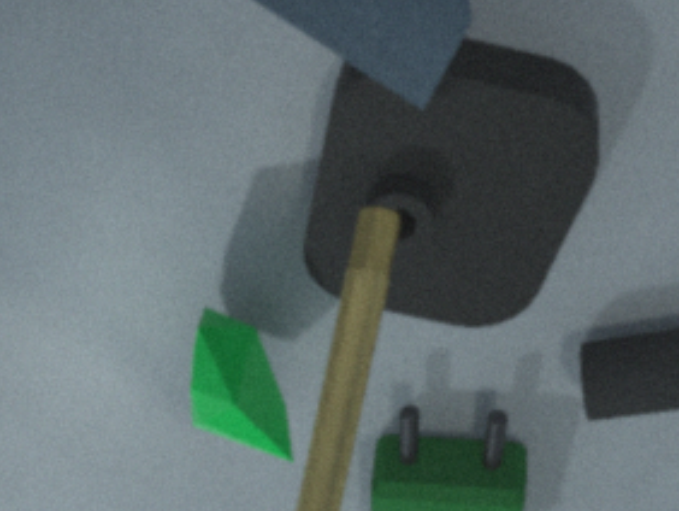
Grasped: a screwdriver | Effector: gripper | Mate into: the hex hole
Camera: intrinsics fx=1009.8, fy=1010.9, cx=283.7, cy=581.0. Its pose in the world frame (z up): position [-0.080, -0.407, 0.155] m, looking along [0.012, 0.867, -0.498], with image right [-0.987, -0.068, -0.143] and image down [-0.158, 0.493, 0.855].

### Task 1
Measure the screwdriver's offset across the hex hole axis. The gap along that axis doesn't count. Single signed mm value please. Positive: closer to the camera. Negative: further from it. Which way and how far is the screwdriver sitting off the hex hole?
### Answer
10
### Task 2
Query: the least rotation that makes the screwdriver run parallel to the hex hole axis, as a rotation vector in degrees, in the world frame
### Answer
[31, -3, 0]
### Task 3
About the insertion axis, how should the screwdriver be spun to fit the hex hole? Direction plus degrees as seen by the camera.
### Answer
CW 14°
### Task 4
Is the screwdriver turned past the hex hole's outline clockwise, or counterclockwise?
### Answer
counterclockwise
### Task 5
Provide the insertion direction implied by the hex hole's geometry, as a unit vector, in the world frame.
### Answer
[0.00, 0.00, -1.00]
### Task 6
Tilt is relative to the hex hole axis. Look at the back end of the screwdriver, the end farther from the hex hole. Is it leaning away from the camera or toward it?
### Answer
Away
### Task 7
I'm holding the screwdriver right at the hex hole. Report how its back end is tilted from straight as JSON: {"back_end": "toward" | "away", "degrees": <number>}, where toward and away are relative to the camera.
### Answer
{"back_end": "away", "degrees": 31}
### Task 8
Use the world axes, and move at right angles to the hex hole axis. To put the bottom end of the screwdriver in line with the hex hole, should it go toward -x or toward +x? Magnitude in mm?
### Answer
-x, 3 mm
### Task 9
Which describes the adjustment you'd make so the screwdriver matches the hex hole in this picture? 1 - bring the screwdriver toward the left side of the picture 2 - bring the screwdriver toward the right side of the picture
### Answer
2
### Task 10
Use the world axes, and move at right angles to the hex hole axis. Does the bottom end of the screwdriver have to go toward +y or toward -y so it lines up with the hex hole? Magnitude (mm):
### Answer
+y, 9 mm
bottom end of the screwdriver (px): (381, 213)
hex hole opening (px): (397, 224)
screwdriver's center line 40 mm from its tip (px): (328, 463)
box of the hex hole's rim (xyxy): [377, 208, 417, 240]
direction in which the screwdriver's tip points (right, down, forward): [0.21, -0.98, -0.02]
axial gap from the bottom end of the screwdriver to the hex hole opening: 9 mm
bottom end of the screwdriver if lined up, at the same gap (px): (392, 262)
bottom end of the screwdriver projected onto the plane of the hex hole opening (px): (386, 175)
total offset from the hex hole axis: 10 mm
